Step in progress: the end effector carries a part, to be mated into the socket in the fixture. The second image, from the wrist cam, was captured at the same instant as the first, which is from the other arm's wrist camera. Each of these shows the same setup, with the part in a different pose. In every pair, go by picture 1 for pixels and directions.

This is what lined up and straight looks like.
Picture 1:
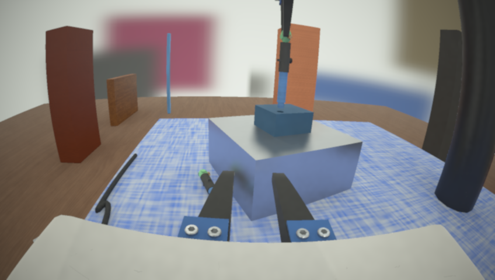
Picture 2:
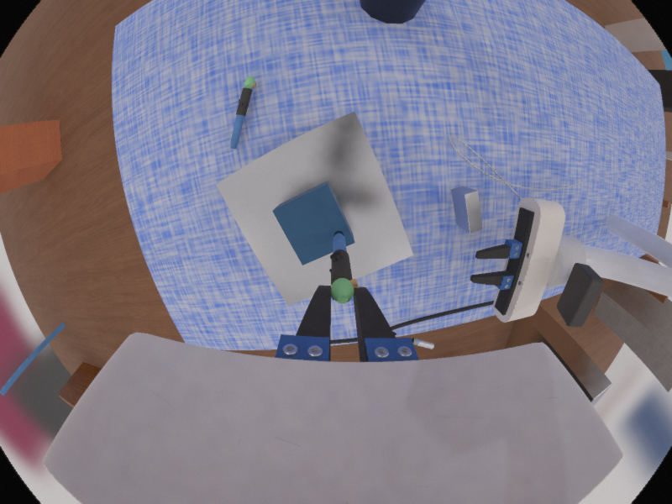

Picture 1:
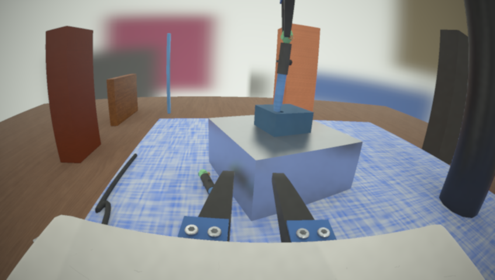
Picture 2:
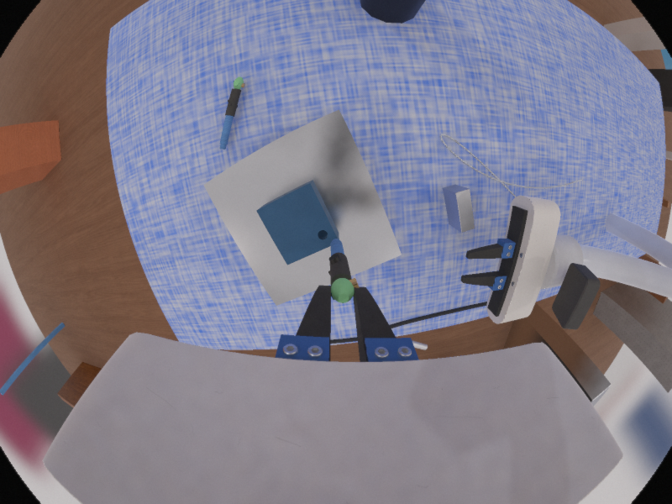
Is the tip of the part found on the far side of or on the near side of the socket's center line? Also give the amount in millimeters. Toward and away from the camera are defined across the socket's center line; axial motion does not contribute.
11.6 mm to the near side

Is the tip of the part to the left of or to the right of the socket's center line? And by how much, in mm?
4.0 mm left

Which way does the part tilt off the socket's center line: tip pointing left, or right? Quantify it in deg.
3.6° left
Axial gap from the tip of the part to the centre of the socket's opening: 3.0 mm

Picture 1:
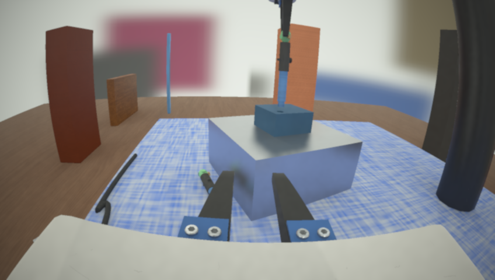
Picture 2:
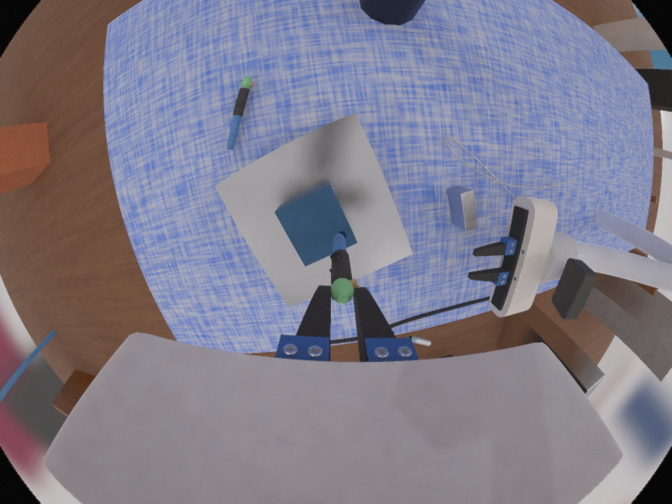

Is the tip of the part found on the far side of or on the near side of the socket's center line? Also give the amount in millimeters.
2.6 mm to the far side

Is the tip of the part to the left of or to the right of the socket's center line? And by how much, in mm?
0.3 mm right

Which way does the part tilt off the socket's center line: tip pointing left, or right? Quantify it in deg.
0.5° right
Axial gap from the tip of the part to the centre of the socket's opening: 5.3 mm

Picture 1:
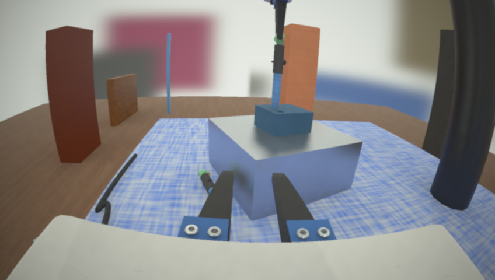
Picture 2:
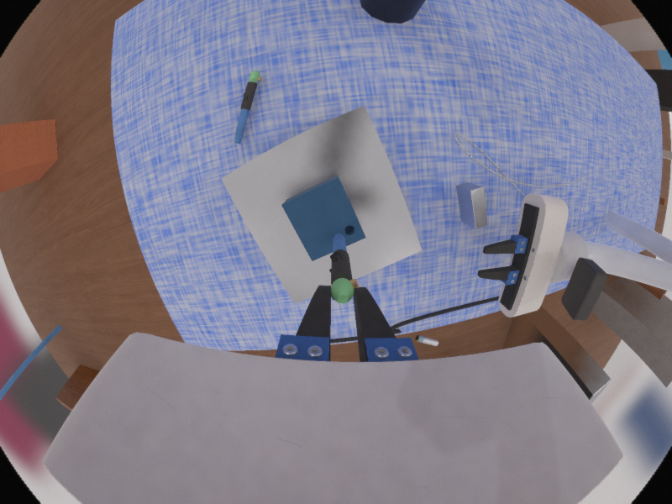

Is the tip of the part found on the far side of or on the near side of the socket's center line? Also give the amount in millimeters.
7.9 mm to the far side

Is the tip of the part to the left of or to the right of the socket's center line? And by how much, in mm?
6.5 mm left

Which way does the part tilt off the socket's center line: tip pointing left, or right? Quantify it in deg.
0.1° right
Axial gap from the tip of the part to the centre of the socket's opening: 2.3 mm

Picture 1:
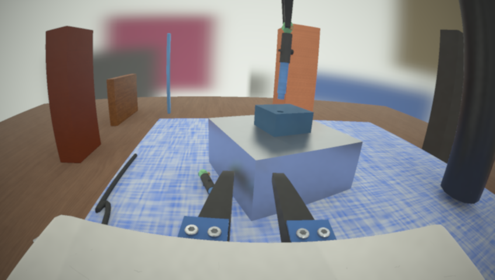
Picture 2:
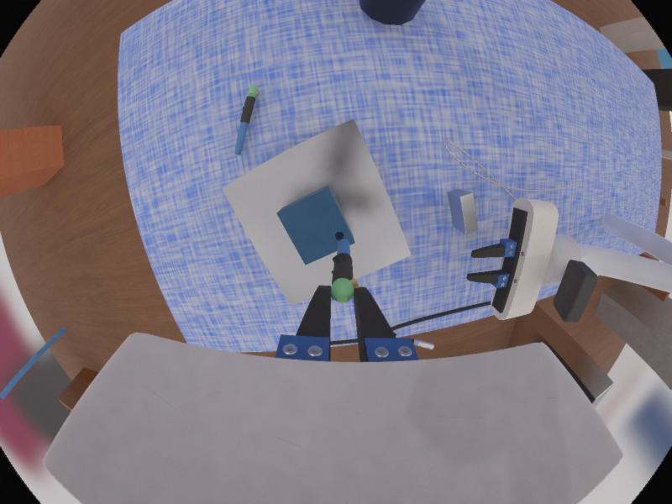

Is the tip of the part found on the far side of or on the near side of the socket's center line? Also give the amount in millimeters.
3.2 mm to the near side

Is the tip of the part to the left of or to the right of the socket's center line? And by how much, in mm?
0.6 mm left

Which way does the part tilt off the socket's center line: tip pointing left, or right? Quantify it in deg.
1.4° left
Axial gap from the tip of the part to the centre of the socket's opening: 15.0 mm
